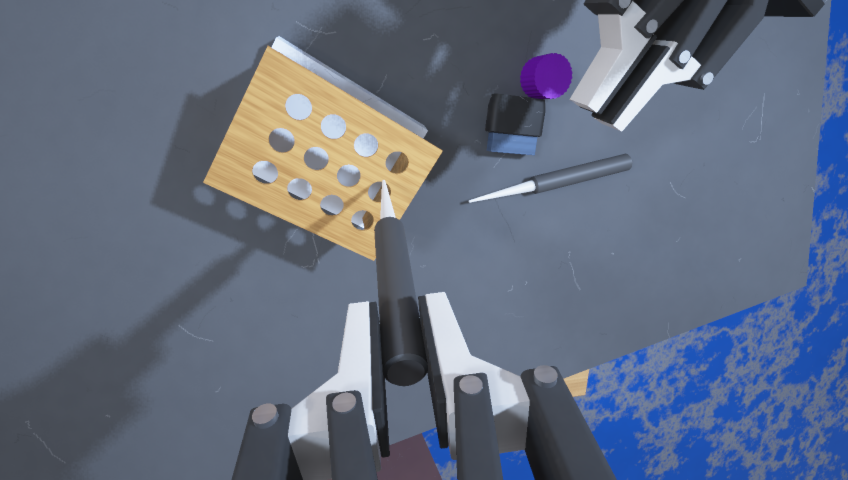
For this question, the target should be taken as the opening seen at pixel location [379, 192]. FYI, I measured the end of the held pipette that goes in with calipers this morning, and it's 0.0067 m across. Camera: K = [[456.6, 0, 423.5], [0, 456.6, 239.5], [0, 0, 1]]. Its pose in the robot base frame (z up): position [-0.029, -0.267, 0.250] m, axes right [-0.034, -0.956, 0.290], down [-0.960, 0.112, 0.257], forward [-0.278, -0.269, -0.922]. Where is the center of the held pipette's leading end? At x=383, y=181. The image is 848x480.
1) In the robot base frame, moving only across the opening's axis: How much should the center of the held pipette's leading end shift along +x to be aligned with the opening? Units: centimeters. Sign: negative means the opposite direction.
-0.6
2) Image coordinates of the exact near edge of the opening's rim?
x=375, y=182
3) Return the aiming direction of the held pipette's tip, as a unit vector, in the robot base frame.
[0.27, -0.17, -0.95]
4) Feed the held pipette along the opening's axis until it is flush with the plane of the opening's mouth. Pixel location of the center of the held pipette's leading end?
x=382, y=178
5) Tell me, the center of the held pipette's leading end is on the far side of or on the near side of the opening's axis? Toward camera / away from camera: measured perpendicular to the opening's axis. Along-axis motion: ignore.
Near side
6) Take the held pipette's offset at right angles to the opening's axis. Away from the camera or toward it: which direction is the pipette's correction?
Away from the camera.
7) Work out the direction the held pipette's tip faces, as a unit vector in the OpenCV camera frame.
[-0.12, -0.52, 0.85]
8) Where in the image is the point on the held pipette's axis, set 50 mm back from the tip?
x=390, y=240
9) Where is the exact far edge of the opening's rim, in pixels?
x=383, y=202
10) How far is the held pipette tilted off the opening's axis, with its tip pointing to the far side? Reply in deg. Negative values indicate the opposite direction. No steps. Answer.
-5.0
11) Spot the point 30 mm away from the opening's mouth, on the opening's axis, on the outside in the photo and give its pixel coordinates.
x=387, y=217
